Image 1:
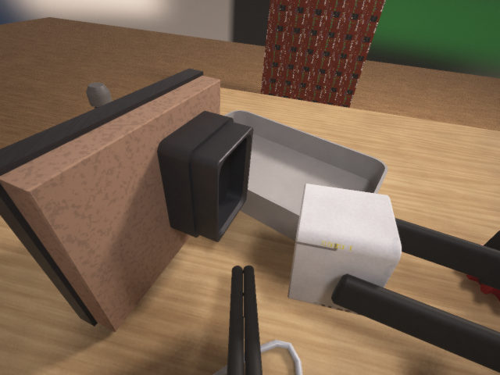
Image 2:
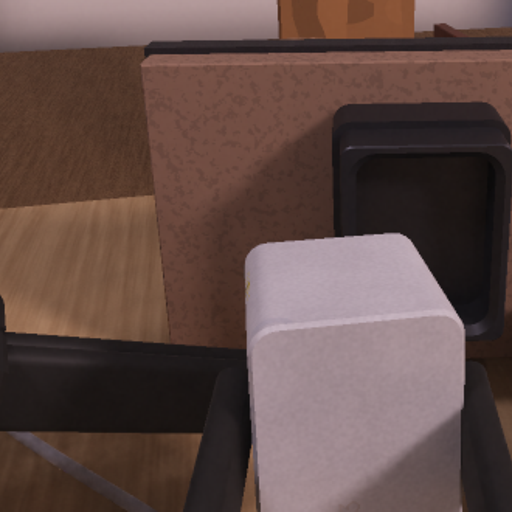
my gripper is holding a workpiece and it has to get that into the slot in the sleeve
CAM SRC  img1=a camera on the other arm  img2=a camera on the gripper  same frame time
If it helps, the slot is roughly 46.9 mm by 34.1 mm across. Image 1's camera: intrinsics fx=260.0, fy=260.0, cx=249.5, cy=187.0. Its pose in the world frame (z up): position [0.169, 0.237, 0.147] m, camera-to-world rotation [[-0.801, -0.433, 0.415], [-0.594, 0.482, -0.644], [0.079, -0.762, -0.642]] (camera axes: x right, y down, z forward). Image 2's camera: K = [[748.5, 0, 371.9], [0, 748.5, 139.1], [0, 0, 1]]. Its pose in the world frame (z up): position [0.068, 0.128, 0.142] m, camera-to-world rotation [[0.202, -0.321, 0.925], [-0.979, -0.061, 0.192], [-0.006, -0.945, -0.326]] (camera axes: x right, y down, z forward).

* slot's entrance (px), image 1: [235, 186]
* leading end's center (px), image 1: [295, 241]
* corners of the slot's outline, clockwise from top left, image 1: [250, 134], [245, 198], [220, 235], [221, 167]
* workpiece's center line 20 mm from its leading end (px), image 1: [342, 250]
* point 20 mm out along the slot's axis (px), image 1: [269, 197]
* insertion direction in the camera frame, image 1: [-0.92, -0.31, 0.25]
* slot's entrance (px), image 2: [425, 249]
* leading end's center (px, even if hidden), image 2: [333, 345]
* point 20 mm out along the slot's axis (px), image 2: [434, 290]
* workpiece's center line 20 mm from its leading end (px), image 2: [348, 403]
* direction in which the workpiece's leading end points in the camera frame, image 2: [-0.18, -0.23, 0.96]
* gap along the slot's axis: 40.3 mm
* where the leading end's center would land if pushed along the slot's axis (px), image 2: [335, 250]
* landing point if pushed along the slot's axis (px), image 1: [215, 211]
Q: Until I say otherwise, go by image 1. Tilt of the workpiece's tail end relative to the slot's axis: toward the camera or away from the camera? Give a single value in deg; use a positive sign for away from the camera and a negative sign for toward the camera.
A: +1.6
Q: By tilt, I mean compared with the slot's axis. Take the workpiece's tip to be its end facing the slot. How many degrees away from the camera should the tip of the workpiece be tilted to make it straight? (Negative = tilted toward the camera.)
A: 1.6°
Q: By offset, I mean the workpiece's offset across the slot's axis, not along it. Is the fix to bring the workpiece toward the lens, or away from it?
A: Away from the lens, 15.7 mm.
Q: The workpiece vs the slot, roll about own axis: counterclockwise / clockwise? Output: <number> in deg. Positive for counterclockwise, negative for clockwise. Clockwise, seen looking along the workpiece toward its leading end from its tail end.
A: 0.0
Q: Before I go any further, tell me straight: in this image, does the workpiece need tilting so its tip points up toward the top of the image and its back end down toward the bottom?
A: Yes
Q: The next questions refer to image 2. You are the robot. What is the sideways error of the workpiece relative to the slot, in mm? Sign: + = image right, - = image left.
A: -22.1 mm
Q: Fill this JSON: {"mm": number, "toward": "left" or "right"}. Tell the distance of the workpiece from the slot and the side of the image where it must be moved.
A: {"mm": 22.1, "toward": "right"}
